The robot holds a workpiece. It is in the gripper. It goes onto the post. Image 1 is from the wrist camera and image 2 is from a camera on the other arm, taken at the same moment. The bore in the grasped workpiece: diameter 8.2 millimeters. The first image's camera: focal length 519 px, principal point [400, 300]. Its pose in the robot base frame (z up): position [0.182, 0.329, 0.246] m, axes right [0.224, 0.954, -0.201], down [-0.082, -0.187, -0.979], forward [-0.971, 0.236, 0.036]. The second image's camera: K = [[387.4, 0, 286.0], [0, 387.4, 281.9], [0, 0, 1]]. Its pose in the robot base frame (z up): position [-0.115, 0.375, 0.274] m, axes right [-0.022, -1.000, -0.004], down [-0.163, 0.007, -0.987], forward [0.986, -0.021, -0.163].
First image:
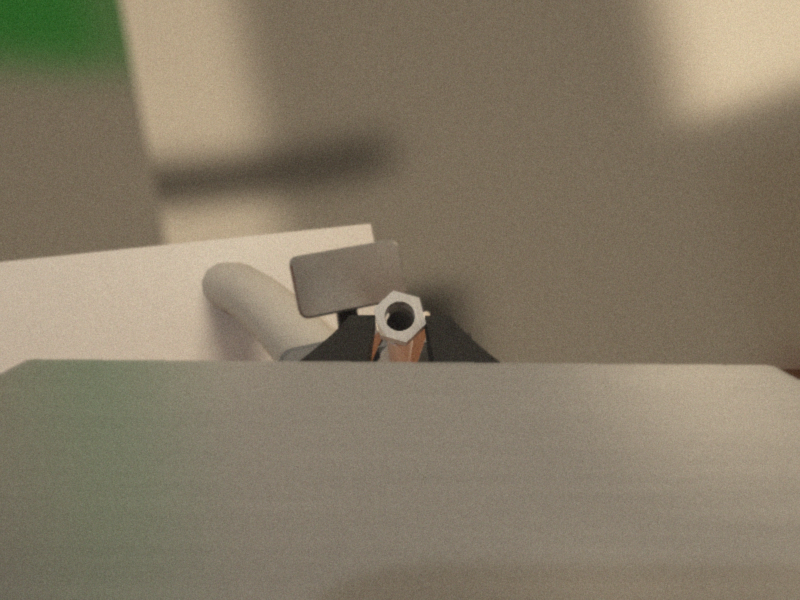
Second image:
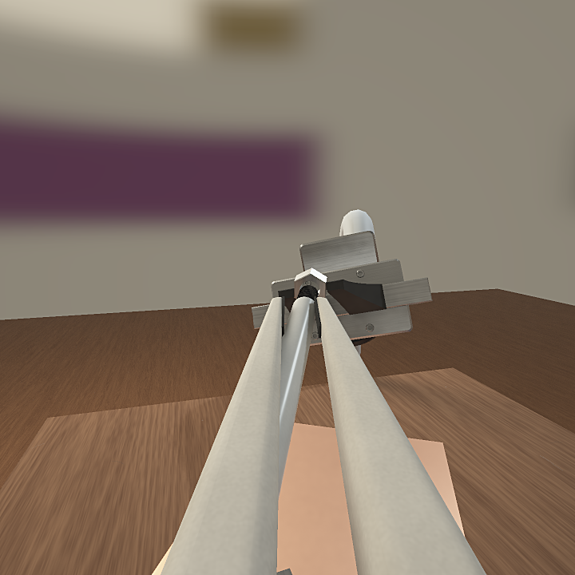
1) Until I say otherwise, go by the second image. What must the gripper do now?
It's lined up and straight, so guide it straight on.
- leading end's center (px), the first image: [399, 321]
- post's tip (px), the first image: [399, 323]
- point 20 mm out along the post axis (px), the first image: [399, 307]
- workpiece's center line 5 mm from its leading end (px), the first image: [399, 317]
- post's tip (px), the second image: [308, 293]
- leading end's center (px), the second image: [309, 290]
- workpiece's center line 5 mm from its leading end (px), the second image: [311, 285]
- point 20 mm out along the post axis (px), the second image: [313, 276]
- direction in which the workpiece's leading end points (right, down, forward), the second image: [-0.16, 0.36, -0.92]
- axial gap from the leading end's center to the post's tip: 3 mm
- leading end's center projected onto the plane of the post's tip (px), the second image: [308, 293]
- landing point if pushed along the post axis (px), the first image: [399, 323]
